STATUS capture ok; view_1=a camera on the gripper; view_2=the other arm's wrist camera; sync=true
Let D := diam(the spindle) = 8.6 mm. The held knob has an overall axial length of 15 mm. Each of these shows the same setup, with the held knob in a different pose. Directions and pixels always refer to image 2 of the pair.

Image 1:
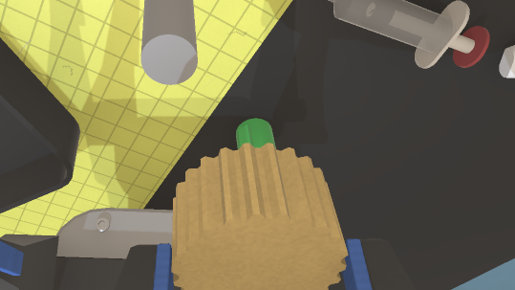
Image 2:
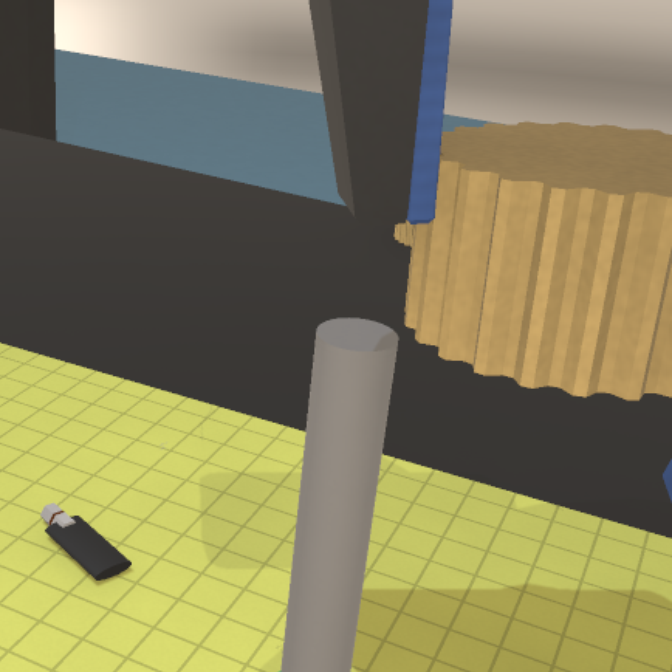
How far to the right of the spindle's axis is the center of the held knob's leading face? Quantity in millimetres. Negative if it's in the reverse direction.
18.7
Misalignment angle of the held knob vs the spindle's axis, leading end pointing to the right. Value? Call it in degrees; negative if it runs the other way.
2
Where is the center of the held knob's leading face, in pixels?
(568, 330)

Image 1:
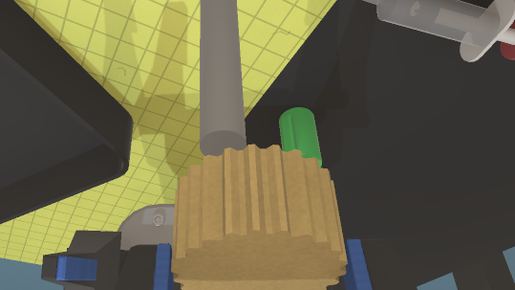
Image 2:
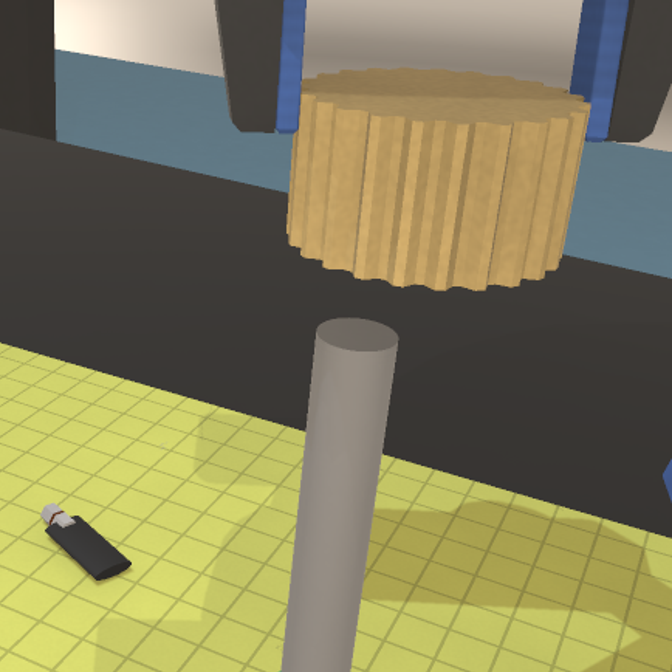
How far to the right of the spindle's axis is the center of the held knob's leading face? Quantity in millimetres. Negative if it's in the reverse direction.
5.1
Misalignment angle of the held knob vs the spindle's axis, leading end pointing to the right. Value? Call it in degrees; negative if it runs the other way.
1
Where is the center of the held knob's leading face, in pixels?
(420, 241)

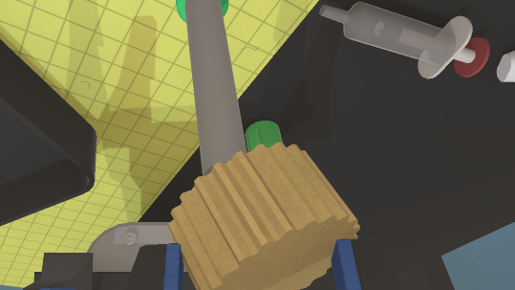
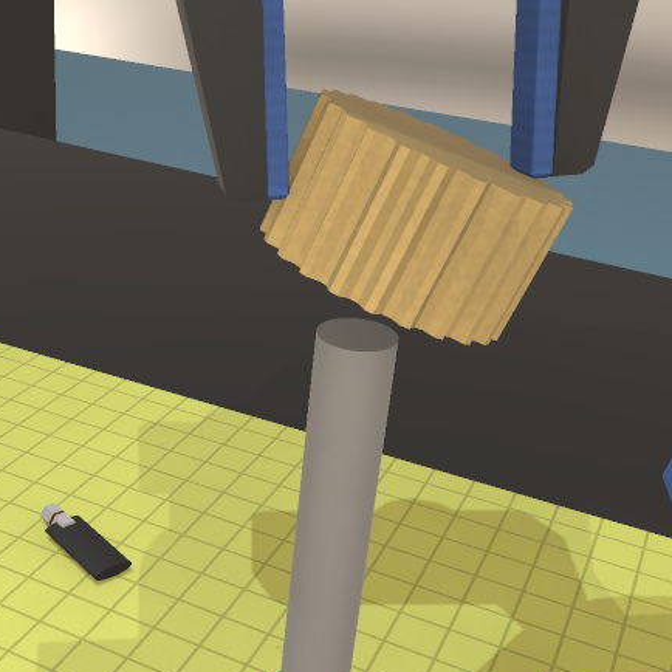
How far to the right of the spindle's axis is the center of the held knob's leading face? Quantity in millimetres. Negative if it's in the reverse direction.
1.5
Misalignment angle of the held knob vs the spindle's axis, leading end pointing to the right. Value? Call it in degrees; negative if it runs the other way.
-19
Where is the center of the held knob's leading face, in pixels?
(379, 277)
